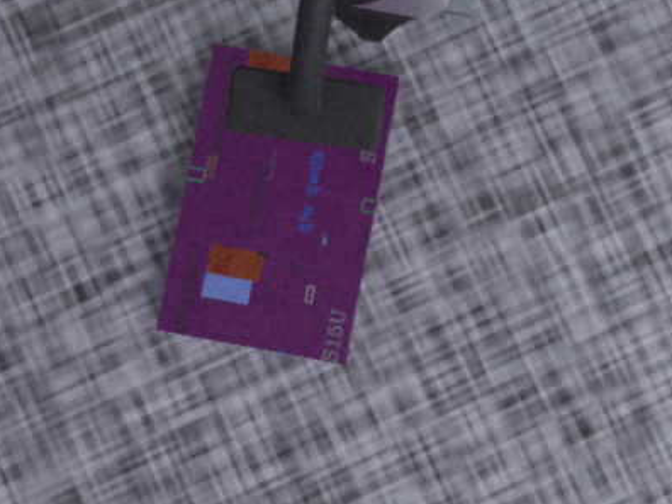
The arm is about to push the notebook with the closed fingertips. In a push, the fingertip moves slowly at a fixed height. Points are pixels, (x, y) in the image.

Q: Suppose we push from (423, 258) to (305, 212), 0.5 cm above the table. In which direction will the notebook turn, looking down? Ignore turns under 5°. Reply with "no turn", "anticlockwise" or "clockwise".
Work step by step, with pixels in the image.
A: In the image, it goes mostly left.
The center of mass is at (279, 204).
The push's line passes through the center of mass.
Pushing left, through the center of mass, slides it with almost no turn.
Answer: no turn
